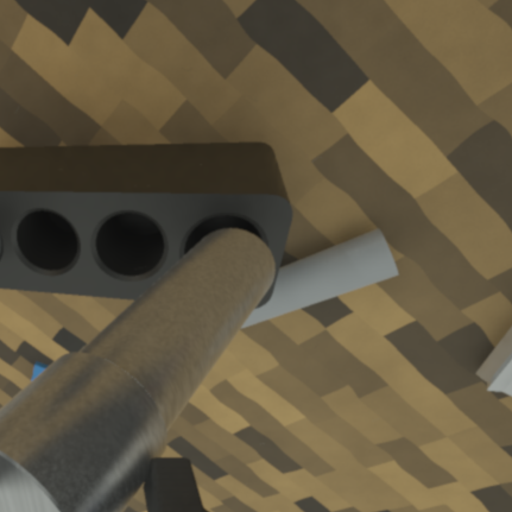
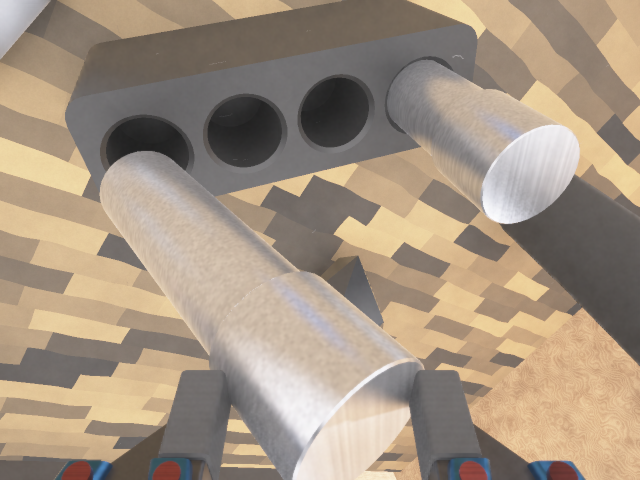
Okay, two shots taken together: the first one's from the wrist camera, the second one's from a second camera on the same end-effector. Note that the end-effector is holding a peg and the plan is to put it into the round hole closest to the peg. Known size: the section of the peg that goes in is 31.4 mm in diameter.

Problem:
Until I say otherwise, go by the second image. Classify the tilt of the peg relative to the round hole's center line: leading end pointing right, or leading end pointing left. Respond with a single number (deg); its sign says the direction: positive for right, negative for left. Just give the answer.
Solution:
-20
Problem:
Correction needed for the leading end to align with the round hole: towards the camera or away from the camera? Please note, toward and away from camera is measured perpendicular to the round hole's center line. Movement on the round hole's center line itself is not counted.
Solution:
Towards
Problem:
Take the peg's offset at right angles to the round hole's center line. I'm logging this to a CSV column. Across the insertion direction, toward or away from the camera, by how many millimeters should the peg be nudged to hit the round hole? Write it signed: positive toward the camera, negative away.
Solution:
4.7
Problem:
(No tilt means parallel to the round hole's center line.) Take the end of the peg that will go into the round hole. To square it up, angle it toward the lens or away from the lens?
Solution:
Toward the lens
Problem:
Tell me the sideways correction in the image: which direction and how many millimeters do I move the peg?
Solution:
Right, 2.3 mm
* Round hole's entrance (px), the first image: (222, 252)
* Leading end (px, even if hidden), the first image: (233, 265)
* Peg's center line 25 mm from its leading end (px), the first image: (207, 294)
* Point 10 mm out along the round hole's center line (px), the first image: (222, 263)
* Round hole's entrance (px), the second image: (148, 157)
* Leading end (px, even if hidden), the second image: (142, 188)
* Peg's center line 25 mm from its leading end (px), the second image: (168, 217)
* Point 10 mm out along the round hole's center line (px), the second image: (148, 168)
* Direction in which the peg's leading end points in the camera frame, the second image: [-0.62, -0.47, 0.63]
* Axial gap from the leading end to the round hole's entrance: 1.77 cm
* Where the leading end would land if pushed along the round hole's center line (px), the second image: (142, 167)
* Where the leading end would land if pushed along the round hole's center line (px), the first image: (232, 245)
